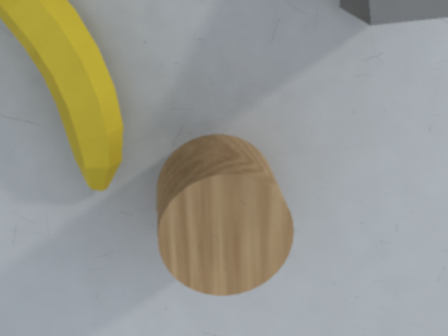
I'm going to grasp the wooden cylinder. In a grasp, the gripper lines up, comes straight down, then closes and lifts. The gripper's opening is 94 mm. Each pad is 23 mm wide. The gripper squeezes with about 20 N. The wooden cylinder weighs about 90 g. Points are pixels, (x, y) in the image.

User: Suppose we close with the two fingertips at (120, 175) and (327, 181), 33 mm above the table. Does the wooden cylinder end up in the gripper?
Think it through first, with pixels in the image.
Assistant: Way in: clear.
The fingers overlap it by 19 mm from their tips.
Width at the pads: 56 mm
Once gripped, the pads press on it about 20° from head-on.
Weight: about 90 g
Center of mass: (220, 212), 21 mm horizontally from the middle of where it's gripped
The pads can hold that.
Answer: Yes.
